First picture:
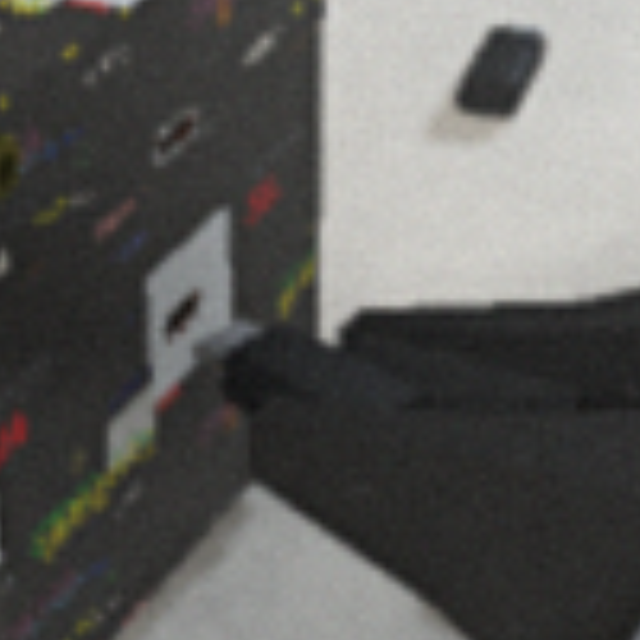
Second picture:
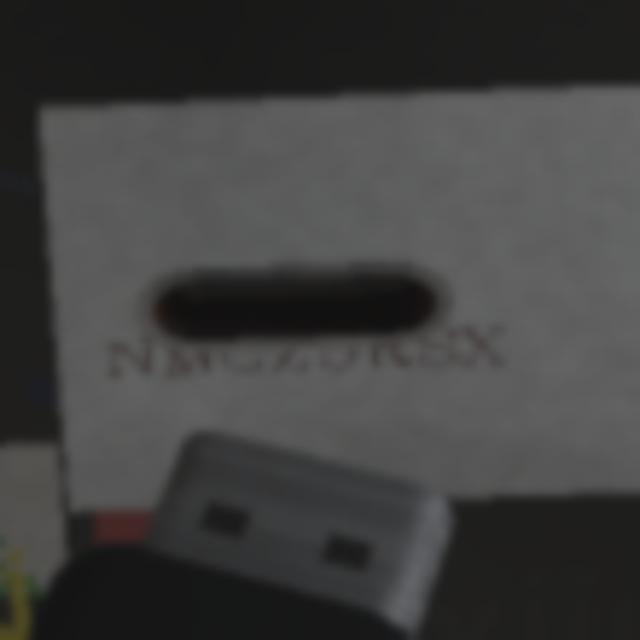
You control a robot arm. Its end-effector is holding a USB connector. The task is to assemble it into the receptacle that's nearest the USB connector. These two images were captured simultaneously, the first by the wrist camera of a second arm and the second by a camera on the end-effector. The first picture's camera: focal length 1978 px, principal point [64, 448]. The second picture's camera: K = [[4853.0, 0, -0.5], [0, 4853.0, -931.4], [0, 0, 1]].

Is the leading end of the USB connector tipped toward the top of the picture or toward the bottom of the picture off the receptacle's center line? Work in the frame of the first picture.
up
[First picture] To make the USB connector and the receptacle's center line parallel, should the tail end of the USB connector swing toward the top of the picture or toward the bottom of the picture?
up
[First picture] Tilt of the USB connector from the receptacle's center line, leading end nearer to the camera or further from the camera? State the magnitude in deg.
17° further
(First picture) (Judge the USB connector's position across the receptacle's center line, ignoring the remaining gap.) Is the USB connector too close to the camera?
No.
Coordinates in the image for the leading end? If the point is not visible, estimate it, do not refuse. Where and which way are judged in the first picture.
[216, 339]
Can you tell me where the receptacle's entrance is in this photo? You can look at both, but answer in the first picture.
[182, 313]
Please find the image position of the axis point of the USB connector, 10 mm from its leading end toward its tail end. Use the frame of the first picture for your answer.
[274, 371]
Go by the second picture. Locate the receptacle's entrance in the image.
[294, 307]
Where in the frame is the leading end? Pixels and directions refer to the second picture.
[317, 480]
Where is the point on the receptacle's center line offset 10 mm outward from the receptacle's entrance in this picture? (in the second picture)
[311, 584]
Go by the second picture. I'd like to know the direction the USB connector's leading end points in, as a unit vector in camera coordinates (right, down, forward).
[0.33, -0.51, 0.79]
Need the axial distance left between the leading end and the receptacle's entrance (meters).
0.0042
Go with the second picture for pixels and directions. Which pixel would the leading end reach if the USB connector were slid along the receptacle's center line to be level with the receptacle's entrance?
[310, 366]
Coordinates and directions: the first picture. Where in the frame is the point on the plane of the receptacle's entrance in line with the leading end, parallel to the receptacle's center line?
[184, 330]
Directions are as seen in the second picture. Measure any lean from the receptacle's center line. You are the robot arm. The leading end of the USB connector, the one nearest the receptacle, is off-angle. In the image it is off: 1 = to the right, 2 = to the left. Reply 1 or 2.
1
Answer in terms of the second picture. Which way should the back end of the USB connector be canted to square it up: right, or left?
It should be canted right.
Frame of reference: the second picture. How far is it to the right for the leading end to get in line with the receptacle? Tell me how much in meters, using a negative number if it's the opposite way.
-0.0004
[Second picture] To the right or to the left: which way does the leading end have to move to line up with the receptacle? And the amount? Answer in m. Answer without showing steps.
0.0004 m left
